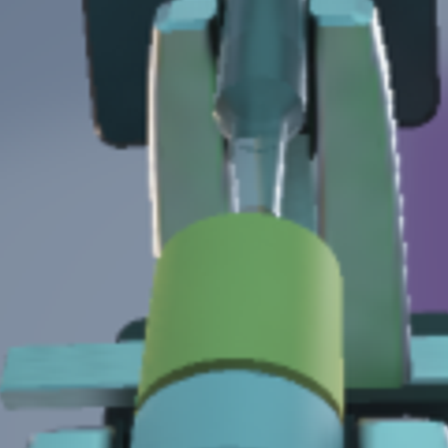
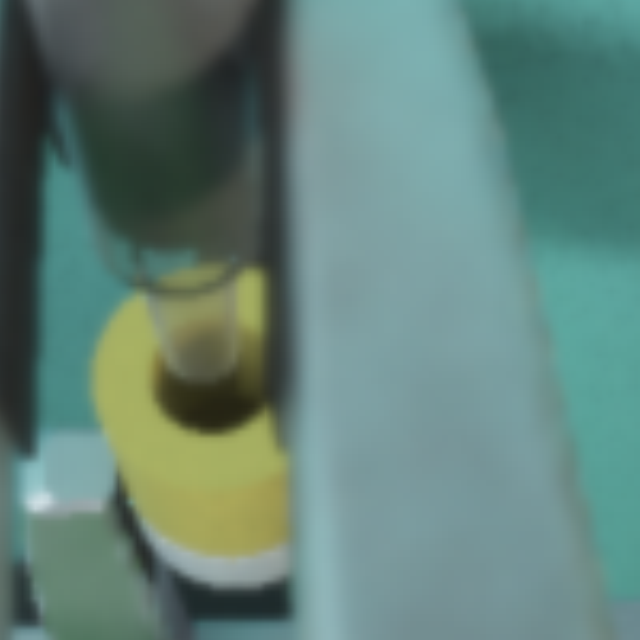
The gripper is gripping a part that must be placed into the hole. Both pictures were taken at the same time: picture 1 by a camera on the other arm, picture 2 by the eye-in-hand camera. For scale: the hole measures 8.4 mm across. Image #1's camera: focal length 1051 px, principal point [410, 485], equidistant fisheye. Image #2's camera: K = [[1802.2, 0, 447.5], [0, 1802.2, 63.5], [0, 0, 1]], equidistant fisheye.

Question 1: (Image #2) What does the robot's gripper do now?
Move the part 2.2 mm further from the camera. Then slide it straight in.
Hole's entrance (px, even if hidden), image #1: [247, 282]
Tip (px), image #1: [254, 223]
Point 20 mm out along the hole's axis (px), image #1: [257, 137]
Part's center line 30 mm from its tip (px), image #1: [263, 47]
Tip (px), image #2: [200, 346]
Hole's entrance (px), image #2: [213, 375]
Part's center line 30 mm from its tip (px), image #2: [158, 81]
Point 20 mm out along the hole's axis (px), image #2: [184, 236]
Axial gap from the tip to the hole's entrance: 9.8 mm
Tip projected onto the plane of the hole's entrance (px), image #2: [213, 406]
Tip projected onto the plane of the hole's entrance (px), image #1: [249, 299]

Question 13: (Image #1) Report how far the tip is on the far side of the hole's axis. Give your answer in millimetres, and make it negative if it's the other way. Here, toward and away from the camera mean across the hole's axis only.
+2.2
